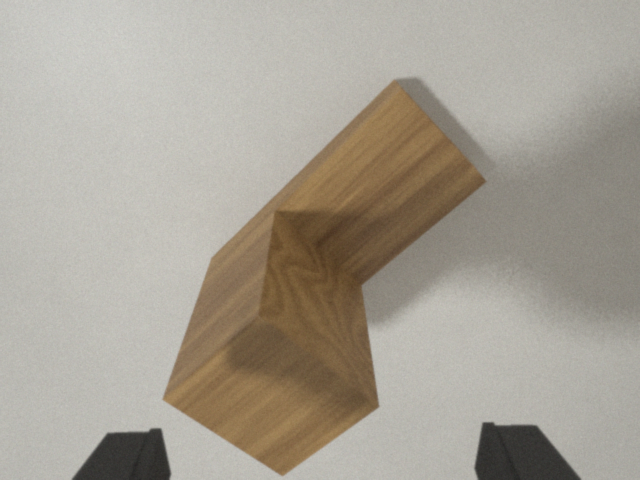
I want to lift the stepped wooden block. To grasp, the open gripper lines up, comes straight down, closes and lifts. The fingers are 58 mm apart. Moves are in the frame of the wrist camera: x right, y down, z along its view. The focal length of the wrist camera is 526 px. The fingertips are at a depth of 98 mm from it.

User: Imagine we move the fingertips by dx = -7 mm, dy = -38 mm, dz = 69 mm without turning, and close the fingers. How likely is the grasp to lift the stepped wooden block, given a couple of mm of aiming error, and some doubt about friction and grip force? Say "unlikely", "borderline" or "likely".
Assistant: unlikely

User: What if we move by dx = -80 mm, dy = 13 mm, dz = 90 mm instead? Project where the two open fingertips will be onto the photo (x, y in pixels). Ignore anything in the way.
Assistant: (15, 387) and (177, 384)

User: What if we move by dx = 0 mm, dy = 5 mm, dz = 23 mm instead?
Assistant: (196, 431) and (447, 426)

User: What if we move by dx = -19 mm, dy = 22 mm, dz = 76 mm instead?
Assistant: (175, 424) and (351, 420)

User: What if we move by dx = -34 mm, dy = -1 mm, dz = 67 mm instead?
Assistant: (119, 363) and (304, 359)

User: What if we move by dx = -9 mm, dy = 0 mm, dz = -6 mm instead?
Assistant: (104, 463) and (434, 457)
